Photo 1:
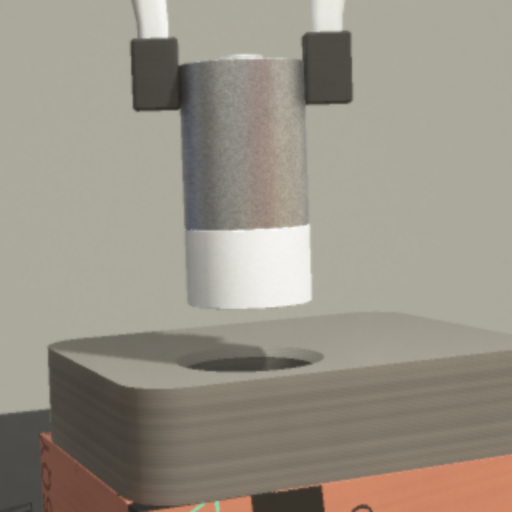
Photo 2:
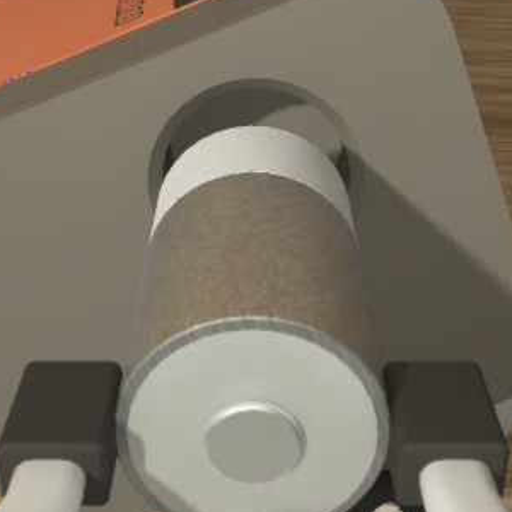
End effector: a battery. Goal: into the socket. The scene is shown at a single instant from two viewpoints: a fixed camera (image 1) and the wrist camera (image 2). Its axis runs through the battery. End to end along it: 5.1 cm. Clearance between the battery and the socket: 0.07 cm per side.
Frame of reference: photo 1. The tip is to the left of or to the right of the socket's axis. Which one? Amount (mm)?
Right, 0.4 mm

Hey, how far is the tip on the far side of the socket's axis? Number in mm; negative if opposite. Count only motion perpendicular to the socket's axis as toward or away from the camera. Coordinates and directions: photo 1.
-0.2

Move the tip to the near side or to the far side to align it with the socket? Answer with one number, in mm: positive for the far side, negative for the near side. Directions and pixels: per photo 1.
0.2
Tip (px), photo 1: (249, 302)
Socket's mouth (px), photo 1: (249, 358)
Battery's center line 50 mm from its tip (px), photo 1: (241, 62)
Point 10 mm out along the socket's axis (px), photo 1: (247, 311)
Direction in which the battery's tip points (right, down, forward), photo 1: [0.04, 1.00, 0.04]
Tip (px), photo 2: (253, 217)
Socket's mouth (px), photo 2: (256, 185)
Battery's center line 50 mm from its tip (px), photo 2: (252, 439)
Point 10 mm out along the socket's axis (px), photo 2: (256, 213)
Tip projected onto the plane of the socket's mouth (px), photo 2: (253, 183)
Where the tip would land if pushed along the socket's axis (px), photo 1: (251, 358)
